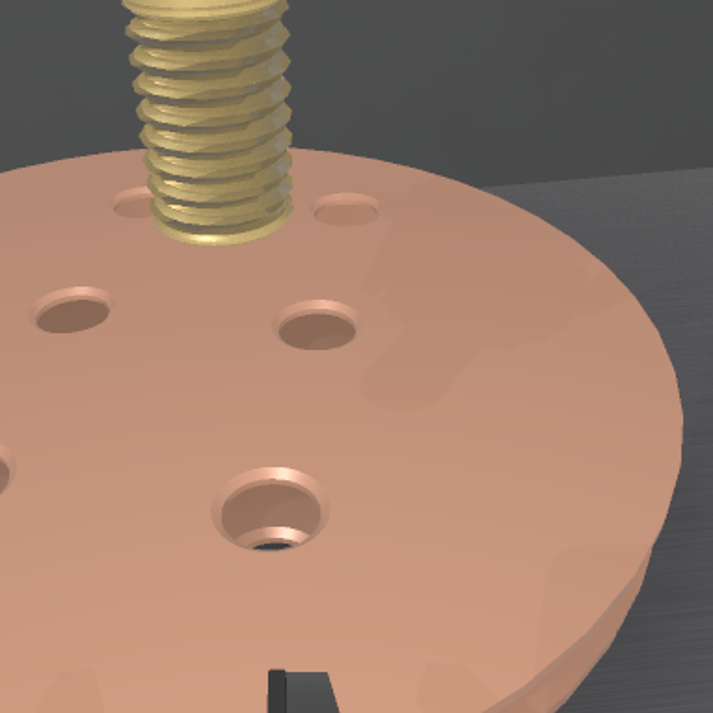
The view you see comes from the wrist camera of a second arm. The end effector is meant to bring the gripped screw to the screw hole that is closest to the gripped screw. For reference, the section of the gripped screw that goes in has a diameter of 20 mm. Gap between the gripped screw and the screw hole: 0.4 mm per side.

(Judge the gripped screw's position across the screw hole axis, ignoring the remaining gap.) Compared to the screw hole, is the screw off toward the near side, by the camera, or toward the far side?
Toward the near side, 15 mm.
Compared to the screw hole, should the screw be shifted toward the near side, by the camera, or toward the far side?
Toward the far side, 15 mm.
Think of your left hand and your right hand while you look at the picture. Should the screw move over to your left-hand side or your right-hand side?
It should move over to the right-hand side.
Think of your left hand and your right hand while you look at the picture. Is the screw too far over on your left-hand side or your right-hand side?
It's too far over on the left-hand side.
